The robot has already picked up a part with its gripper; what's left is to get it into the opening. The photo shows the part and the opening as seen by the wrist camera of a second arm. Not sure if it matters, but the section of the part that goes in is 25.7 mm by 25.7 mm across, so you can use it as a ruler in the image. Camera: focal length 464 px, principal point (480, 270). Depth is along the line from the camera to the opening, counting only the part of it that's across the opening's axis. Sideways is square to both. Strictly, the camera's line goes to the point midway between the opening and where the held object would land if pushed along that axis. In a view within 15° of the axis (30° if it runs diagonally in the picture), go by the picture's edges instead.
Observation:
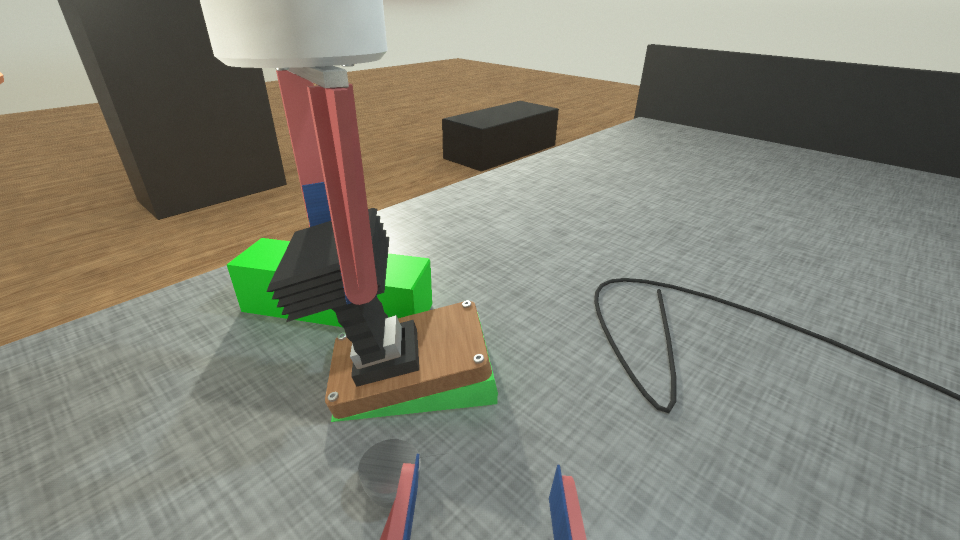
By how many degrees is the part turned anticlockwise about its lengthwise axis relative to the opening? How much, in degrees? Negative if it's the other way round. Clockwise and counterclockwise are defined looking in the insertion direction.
-1
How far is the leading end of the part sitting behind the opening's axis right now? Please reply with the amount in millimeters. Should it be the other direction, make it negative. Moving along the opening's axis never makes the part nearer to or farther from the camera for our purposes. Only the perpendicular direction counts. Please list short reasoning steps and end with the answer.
Tip at (380, 348), opening at (384, 346)
Gap along the axis ≈ 4.4 mm
Pushed straight in, it lands at (383, 354)
Its miss has a component of 6.6 px toward the viewer
Scale that way ≈ 1.05 px/mm
Offset = 6.6 / 1.05 = 6.3 mm
Final answer: -6.3
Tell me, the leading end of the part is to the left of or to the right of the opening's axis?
left
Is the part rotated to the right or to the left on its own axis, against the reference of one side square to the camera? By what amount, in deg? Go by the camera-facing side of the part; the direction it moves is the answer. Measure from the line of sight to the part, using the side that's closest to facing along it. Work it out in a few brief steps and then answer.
Across its tip, its midline runs from (360, 354) to (400, 342)
Square to the camera, that would run from (361, 359) to (399, 338)
So it's rolled about 20° to the left
Final answer: 20° left
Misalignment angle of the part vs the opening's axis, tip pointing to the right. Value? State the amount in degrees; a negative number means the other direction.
3
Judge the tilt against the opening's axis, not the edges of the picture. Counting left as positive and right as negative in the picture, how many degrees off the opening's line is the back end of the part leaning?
3°
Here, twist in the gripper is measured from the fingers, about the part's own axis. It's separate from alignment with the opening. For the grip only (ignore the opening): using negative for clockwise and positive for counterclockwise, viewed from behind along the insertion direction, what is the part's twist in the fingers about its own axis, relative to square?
-22°
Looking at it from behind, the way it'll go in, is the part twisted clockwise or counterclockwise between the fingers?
clockwise
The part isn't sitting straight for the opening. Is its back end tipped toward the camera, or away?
Away
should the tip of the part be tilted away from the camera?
yes
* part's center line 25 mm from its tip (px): (363, 315)
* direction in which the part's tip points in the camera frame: [0.26, 0.81, 0.52]
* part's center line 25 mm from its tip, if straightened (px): (366, 315)
